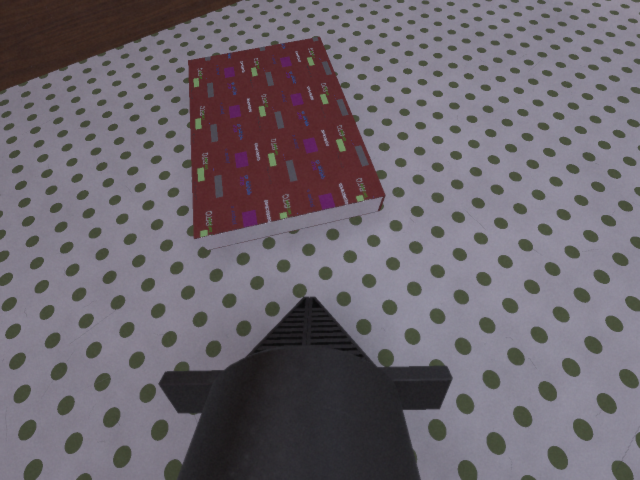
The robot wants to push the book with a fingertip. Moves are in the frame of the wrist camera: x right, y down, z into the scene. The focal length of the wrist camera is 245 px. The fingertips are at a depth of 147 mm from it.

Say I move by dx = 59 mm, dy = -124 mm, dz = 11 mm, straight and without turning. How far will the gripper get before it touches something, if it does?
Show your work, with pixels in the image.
Path of the gripper's tip: [310, 306] to [402, 110]
Height above the table: 10 mm to 47 mm
Nothing is in the way.
Answer: All the way
